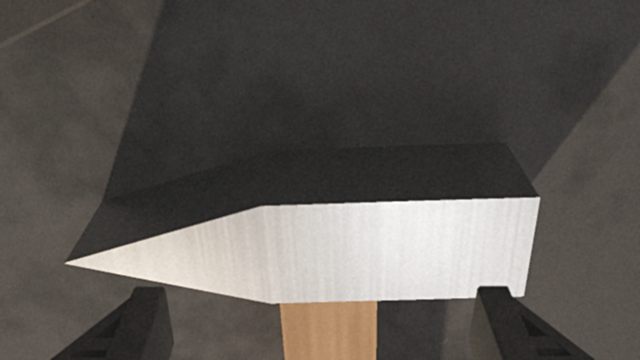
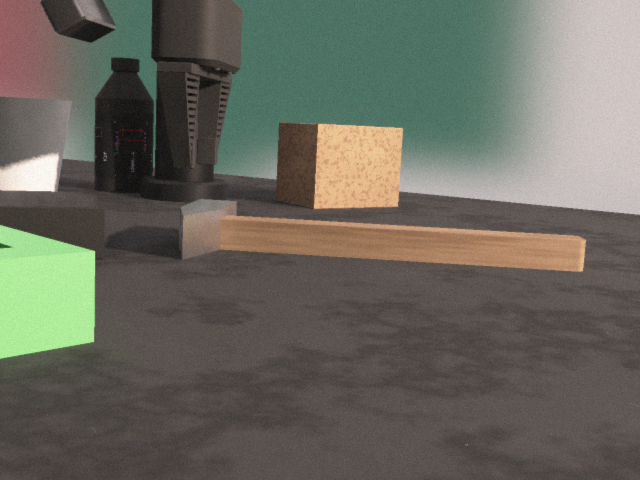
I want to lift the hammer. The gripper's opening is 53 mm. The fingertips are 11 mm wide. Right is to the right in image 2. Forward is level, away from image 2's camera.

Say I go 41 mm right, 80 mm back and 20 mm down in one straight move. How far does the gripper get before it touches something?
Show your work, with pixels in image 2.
Path of the gripper's tip: (195, 165) to (245, 212)
Height above the table: 53 mm to 33 mm
Nothing is in the way.
Answer: All the way
